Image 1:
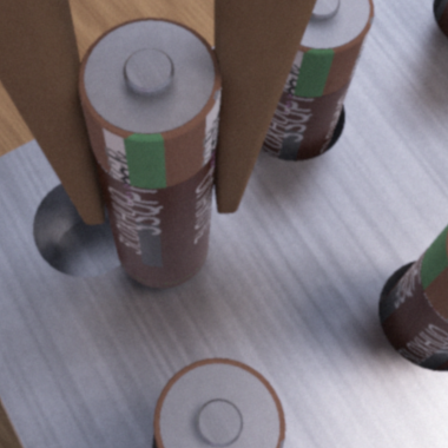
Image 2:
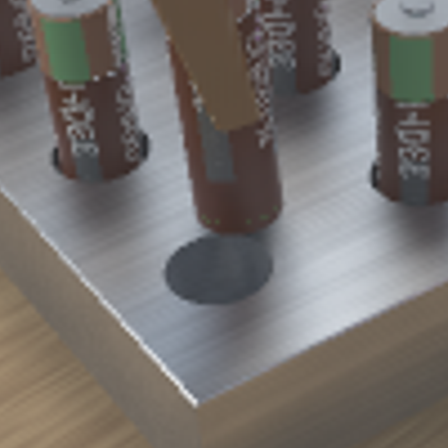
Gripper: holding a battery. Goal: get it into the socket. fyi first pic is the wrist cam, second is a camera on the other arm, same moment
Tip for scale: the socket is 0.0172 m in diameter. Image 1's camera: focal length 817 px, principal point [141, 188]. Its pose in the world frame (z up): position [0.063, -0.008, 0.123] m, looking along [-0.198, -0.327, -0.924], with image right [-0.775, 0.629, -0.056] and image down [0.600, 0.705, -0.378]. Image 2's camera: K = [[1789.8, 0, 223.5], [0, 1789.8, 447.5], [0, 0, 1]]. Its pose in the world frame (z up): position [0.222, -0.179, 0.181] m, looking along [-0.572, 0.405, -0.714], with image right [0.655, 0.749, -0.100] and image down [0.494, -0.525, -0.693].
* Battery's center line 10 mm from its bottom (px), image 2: [232, 158]
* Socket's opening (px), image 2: [218, 268]
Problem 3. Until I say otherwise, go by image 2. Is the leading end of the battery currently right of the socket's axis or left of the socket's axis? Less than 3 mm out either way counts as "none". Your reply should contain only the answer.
Right
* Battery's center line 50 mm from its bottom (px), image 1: [149, 75]
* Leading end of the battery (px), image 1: [162, 244]
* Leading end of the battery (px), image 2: [239, 209]
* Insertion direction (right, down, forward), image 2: [0.10, 0.69, 0.71]
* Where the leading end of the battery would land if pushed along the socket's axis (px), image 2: [240, 217]
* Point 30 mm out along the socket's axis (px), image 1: [57, 144]
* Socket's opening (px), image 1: [86, 225]
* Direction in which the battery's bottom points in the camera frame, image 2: [0.12, 0.70, 0.71]
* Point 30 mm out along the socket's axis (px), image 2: [197, 109]
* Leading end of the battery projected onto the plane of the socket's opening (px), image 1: [162, 247]
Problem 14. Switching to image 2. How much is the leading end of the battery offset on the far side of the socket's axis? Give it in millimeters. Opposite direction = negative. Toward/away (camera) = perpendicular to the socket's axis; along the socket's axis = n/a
12.0
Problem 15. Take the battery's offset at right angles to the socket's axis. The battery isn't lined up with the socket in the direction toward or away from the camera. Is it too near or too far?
Too far
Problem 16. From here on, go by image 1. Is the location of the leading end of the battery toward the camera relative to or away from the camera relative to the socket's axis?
Toward
